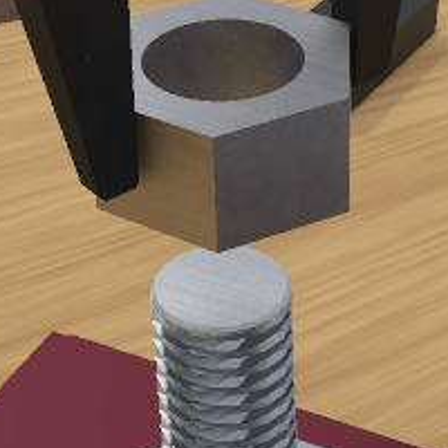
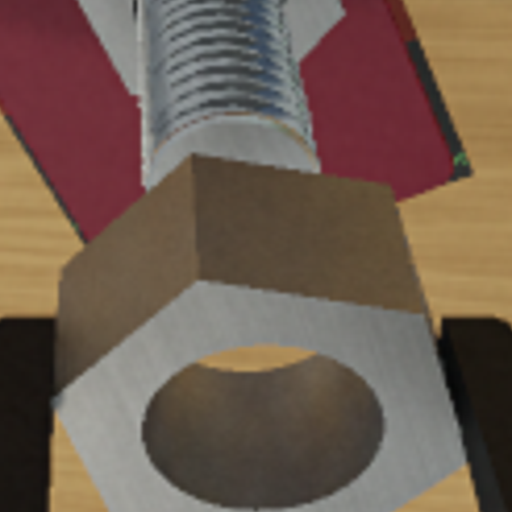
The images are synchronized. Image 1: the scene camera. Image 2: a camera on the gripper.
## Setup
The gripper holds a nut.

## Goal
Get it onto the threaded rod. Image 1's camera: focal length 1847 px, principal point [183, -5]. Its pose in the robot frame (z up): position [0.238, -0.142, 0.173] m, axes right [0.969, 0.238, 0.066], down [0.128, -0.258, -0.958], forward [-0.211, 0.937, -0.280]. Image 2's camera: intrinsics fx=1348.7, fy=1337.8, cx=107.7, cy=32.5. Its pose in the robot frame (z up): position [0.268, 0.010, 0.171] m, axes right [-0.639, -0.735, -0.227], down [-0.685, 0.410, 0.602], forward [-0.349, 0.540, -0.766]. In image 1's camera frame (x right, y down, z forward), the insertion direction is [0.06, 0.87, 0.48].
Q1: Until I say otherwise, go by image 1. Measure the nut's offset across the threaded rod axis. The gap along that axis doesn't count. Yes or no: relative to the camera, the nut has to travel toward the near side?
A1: No
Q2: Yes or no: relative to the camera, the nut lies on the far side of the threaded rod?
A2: No
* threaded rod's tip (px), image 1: [220, 284]
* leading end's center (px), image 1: [226, 171]
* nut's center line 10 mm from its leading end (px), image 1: [224, 105]
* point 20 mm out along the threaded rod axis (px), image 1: [213, 163]
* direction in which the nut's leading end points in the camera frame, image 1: [0.04, 0.88, 0.47]
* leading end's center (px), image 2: [249, 295]
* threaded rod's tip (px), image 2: [232, 187]
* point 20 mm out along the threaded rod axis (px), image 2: [248, 314]
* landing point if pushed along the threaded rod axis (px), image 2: [233, 167]
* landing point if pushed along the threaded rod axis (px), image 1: [233, 294]
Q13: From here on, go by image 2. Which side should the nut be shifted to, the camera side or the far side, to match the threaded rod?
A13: The far side, 3 mm.
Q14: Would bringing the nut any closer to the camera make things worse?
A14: Yes
